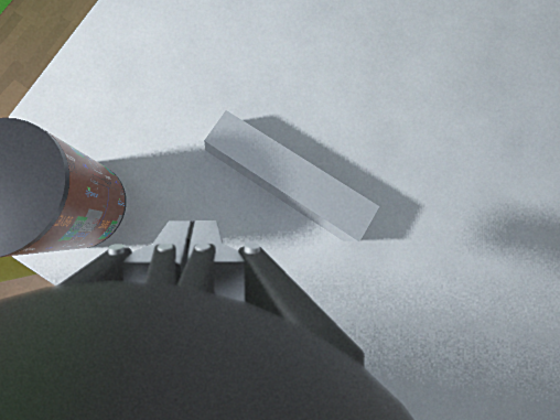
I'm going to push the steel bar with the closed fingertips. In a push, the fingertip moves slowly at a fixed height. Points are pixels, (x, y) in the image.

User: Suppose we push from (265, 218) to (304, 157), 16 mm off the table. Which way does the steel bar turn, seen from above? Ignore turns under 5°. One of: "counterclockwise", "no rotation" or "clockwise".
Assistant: counterclockwise
